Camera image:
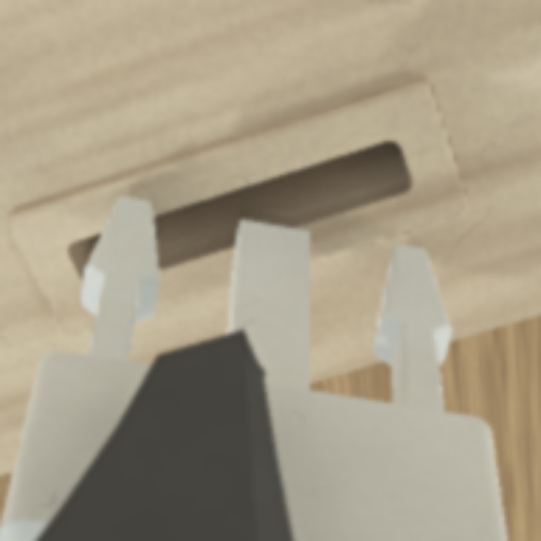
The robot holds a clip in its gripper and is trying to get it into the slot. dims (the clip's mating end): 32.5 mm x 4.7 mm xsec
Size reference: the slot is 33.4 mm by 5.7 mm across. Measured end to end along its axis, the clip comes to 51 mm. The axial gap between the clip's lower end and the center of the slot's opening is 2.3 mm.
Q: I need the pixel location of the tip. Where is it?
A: [270, 245]
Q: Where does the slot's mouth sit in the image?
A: [238, 217]
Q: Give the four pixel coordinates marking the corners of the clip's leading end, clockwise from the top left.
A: [118, 195], [428, 249], [416, 292], [111, 240]
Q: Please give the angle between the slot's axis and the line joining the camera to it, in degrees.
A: 28°
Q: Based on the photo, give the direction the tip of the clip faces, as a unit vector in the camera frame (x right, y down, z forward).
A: [-0.02, -0.62, 0.79]
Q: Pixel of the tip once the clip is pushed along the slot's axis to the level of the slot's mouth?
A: [271, 233]
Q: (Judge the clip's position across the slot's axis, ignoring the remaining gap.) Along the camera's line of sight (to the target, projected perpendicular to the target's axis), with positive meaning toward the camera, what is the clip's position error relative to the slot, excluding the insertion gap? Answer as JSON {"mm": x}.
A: {"mm": -1}
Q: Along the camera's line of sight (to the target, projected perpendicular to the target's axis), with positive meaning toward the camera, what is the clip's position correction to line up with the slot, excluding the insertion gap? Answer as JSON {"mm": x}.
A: {"mm": 1}
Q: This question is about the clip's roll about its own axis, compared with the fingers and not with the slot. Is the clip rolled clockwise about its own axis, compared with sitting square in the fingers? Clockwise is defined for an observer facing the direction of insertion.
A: yes
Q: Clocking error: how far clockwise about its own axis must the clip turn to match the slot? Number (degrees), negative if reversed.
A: -31
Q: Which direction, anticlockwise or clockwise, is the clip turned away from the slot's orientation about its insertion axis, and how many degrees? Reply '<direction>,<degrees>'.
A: clockwise,31
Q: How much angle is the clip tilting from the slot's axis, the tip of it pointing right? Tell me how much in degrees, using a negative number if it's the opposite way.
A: 0
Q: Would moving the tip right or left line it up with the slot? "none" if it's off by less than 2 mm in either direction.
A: left
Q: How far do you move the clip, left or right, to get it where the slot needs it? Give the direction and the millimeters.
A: 3 mm left
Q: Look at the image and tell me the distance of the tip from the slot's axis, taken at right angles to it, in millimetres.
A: 3 mm
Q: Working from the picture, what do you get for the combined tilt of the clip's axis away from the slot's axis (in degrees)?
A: 0°
